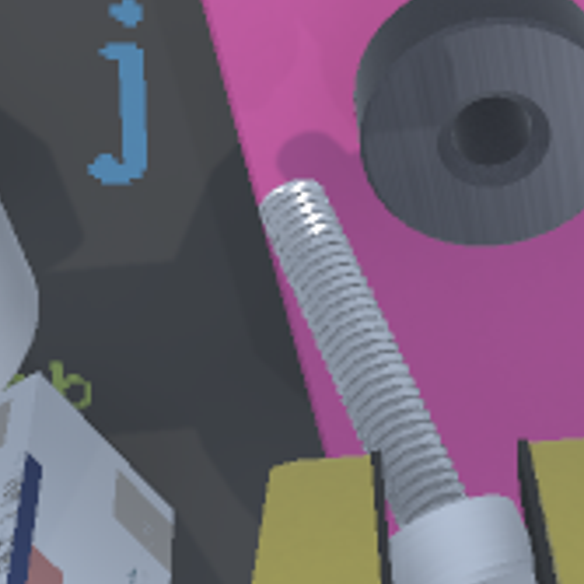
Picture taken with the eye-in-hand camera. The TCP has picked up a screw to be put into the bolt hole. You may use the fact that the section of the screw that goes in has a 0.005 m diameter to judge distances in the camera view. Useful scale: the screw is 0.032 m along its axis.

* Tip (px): (290, 199)
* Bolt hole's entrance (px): (493, 139)
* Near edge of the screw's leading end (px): (289, 180)
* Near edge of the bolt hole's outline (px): (490, 105)
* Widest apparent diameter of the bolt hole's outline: 81 px
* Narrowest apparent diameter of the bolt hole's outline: 67 px
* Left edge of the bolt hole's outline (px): (453, 145)
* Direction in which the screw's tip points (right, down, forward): [-0.35, -0.79, 0.51]
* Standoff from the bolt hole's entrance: 1.9 mm
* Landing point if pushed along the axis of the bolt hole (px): (289, 185)
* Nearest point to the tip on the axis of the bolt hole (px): (497, 153)

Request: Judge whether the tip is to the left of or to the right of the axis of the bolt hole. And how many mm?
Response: Left, 14.7 mm

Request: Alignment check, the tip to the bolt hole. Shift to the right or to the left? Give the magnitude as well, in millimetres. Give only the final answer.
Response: Right, 14.7 mm

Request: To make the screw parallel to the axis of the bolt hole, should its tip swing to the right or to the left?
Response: Right

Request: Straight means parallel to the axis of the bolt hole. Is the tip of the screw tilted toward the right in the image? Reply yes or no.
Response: no

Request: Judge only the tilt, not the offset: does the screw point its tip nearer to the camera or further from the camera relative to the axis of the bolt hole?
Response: Nearer

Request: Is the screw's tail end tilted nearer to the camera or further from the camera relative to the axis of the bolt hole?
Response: Further

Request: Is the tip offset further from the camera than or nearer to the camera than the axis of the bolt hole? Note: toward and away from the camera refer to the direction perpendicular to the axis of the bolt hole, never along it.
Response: Further

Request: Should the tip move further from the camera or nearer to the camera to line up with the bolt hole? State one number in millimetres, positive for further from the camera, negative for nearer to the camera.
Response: -1.4
